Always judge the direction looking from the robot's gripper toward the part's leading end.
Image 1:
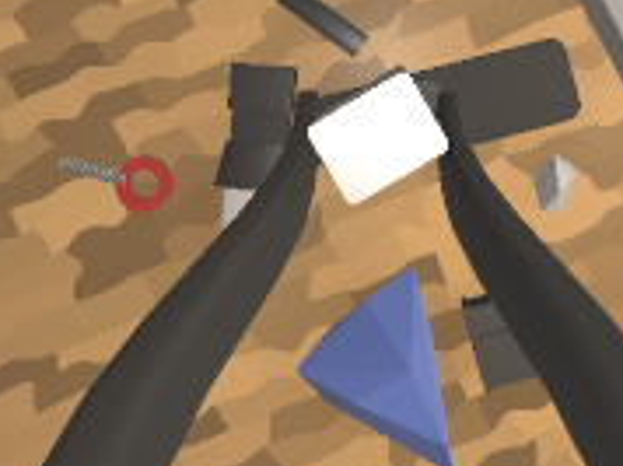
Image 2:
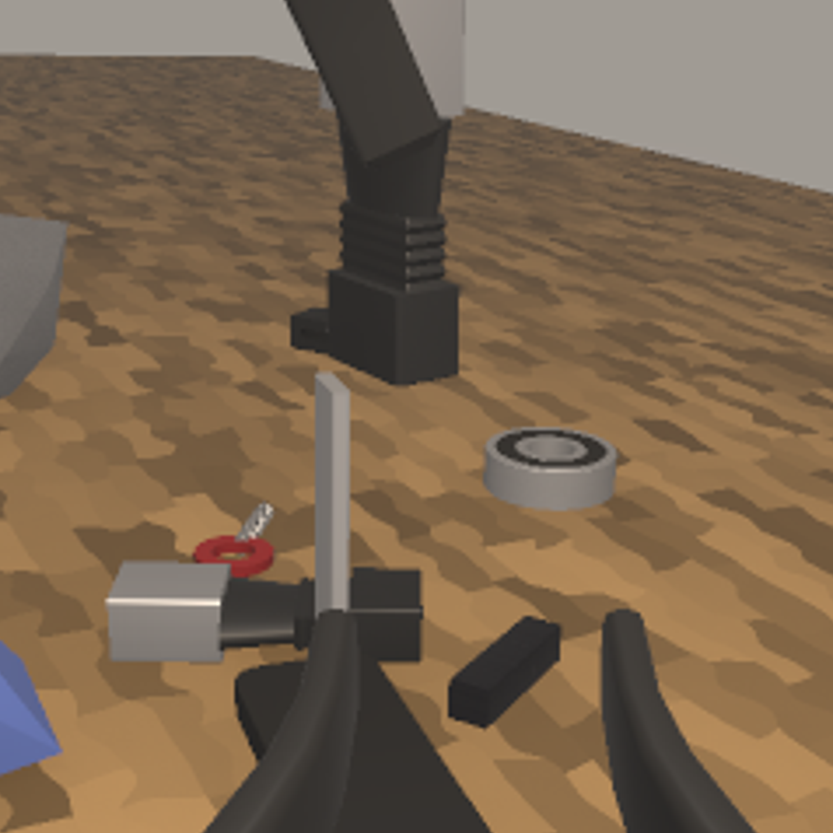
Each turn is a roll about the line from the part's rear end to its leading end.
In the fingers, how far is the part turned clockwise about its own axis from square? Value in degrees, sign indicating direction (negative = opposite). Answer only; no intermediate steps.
-31
